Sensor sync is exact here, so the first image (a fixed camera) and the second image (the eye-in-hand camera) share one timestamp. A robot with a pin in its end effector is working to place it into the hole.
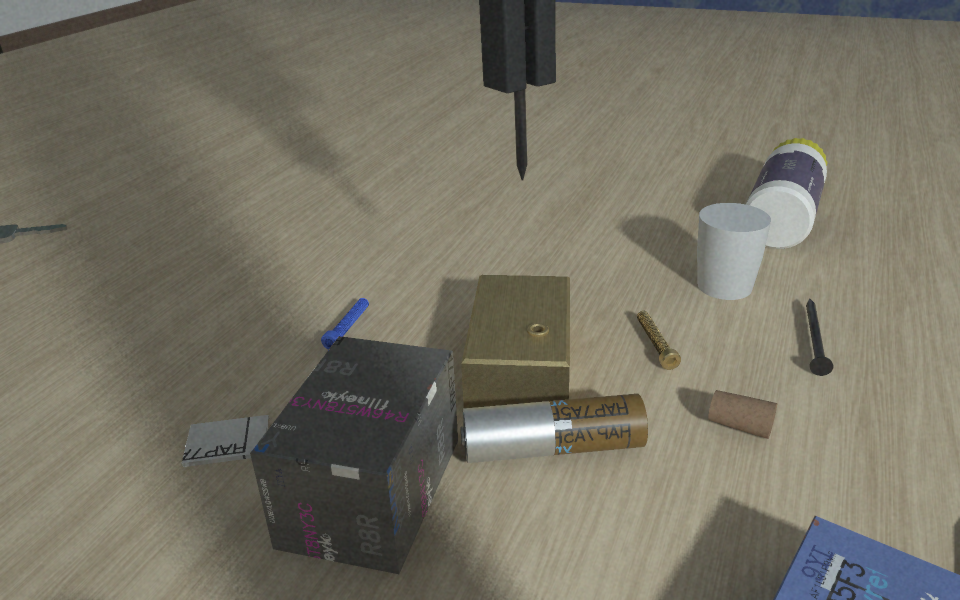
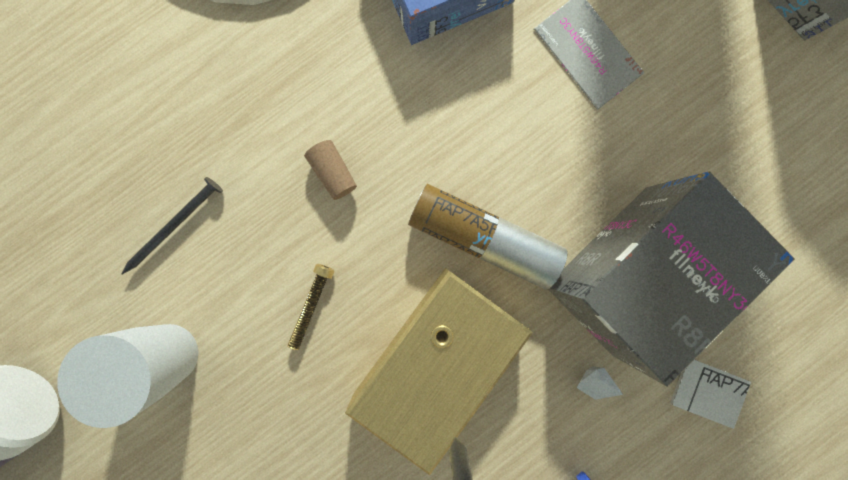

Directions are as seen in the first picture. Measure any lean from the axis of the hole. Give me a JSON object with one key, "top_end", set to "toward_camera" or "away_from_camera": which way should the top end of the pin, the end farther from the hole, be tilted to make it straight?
{"top_end": "toward_camera"}

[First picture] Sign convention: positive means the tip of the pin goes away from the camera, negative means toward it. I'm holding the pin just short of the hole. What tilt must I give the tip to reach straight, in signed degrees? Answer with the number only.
2

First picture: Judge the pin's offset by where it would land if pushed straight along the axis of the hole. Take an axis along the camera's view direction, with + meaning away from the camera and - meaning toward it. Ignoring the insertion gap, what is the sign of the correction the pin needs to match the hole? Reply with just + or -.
-
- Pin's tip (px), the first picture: x=522, y=180
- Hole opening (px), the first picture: x=537, y=328
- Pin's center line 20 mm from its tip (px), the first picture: x=520, y=131
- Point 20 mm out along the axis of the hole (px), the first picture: x=538, y=288
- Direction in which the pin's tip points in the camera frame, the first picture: [0.05, 0.87, 0.48]
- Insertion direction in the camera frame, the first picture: [0.03, 0.86, 0.51]
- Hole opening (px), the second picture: x=442, y=337
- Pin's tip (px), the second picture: x=455, y=438
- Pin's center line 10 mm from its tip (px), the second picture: x=459, y=459
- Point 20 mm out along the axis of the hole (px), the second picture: x=445, y=349
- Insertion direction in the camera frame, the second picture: [-0.01, 0.01, 1.00]
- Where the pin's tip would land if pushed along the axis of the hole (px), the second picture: x=441, y=366
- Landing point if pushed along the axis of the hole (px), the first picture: x=523, y=315

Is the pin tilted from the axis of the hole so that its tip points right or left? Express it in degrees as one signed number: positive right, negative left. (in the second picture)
0
